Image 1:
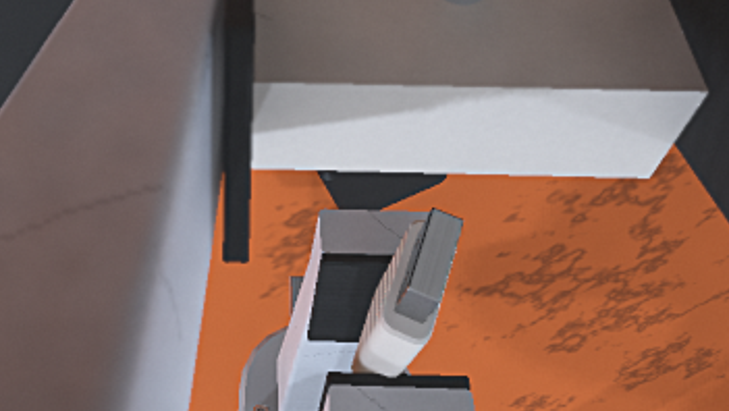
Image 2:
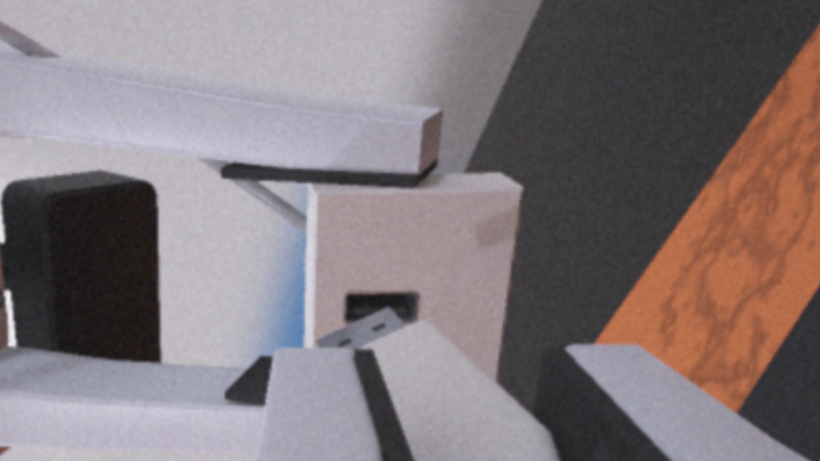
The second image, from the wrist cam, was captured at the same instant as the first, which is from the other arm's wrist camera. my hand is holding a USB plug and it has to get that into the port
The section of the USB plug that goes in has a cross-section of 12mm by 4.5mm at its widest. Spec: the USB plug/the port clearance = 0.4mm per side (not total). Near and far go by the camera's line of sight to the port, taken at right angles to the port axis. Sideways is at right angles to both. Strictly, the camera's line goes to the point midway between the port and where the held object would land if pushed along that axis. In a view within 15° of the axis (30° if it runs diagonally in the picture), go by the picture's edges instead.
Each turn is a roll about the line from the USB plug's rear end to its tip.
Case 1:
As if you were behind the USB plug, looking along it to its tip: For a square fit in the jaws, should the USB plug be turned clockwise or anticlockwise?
Clockwise
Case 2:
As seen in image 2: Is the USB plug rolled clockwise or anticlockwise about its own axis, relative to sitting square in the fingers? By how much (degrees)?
22 deg anticlockwise
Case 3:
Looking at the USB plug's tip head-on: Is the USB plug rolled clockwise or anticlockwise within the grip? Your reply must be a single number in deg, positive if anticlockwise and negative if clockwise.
-22
